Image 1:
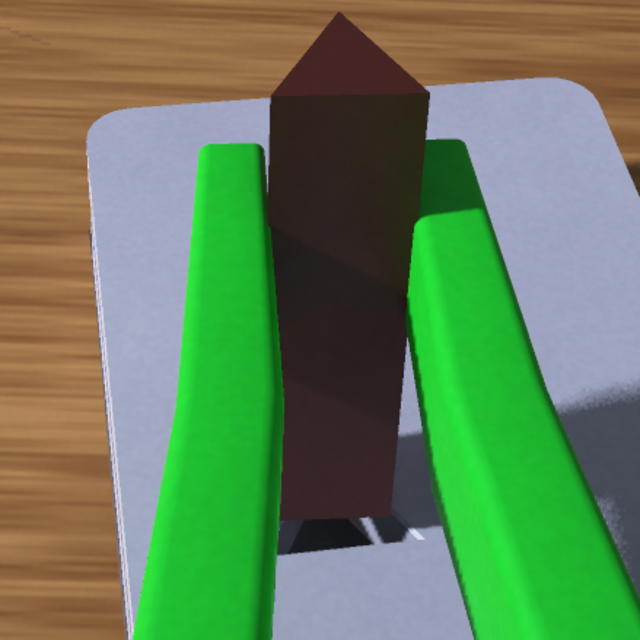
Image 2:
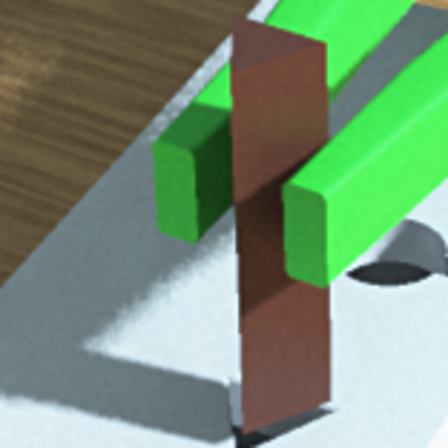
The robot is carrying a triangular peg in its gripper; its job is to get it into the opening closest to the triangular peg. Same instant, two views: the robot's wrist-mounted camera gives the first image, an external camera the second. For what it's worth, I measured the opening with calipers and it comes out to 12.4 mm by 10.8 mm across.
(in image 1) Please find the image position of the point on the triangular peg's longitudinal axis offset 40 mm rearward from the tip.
[343, 112]
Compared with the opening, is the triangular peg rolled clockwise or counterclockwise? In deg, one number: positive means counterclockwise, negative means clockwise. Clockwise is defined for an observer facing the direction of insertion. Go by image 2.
-5
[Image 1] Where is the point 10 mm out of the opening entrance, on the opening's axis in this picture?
[340, 429]
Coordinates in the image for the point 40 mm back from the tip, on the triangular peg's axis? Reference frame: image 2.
[264, 78]
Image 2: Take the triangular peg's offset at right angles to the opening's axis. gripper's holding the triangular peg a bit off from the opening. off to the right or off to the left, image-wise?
to the right
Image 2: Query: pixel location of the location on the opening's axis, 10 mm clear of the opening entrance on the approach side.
[263, 338]
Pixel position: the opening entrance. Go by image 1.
[335, 509]
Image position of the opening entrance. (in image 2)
[266, 413]
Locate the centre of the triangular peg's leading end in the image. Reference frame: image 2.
[273, 401]
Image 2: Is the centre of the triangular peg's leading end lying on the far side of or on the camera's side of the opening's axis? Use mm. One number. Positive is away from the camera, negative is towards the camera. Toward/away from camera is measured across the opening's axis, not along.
-1
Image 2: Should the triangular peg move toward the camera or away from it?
away
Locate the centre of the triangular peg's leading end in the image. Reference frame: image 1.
[322, 488]
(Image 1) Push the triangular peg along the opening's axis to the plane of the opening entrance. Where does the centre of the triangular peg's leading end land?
[321, 507]
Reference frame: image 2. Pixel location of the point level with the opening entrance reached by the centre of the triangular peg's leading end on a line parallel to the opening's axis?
[273, 419]
